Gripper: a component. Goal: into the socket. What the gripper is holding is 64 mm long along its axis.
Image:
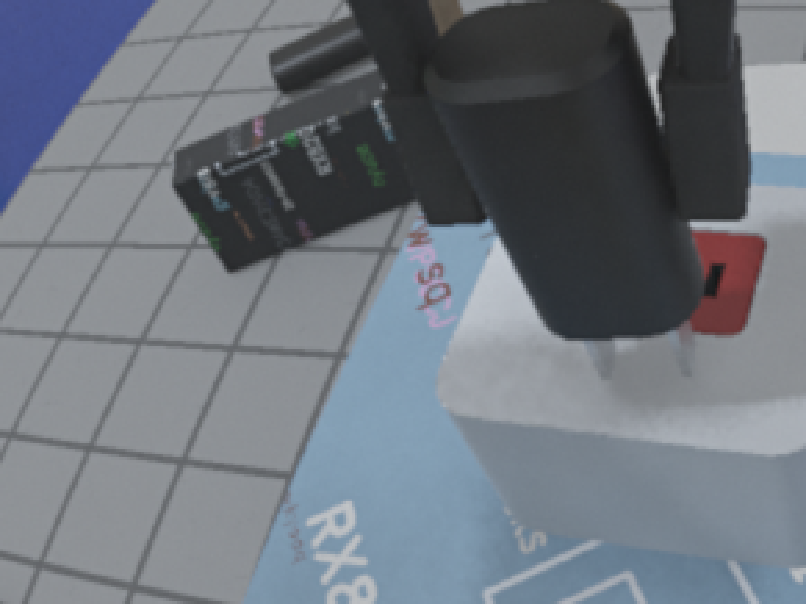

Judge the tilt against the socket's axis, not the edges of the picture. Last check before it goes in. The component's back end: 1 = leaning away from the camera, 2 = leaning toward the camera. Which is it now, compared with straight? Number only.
2

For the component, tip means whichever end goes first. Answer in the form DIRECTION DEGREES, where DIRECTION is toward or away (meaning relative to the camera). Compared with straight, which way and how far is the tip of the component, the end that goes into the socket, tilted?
away 2

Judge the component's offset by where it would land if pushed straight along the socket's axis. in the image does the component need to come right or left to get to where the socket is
right

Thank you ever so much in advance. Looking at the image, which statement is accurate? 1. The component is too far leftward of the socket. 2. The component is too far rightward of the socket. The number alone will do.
1

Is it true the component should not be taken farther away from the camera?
No

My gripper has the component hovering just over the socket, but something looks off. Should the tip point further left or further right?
Further left.

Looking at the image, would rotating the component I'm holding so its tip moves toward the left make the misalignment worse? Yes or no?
No

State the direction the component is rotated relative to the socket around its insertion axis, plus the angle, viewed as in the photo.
counterclockwise, 8°
